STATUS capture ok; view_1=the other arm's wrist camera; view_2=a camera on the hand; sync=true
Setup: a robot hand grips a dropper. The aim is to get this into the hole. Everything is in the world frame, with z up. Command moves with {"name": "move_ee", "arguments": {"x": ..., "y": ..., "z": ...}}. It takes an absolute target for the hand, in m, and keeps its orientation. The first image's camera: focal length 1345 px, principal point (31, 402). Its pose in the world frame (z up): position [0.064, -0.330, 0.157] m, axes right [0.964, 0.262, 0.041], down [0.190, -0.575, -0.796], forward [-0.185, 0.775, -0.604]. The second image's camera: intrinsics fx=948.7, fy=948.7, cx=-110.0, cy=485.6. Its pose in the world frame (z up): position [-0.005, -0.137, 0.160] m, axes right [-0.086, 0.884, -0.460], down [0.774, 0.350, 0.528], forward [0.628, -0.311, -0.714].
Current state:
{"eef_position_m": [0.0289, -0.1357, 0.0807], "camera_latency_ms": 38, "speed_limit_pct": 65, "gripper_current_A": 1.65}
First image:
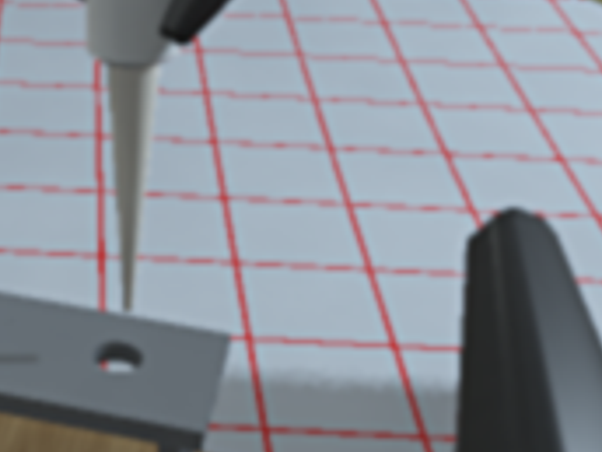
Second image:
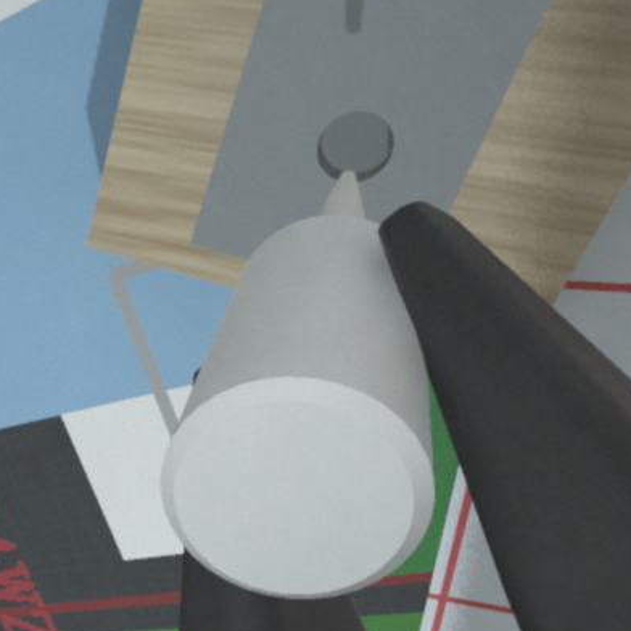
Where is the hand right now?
[0.0289, -0.1357, 0.0807]
